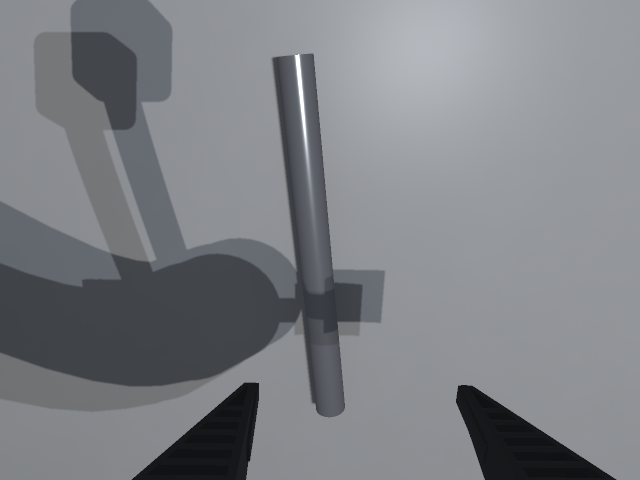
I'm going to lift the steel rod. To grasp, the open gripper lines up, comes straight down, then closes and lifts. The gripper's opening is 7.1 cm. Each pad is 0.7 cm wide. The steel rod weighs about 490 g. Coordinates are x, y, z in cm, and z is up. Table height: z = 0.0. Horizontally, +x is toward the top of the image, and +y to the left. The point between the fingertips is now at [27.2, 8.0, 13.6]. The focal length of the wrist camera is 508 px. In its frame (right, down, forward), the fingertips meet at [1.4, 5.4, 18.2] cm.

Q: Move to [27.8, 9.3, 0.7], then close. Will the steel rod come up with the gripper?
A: Yes

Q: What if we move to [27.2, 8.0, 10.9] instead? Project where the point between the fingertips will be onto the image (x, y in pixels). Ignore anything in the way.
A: [352, 351]

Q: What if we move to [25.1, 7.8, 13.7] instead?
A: [365, 443]
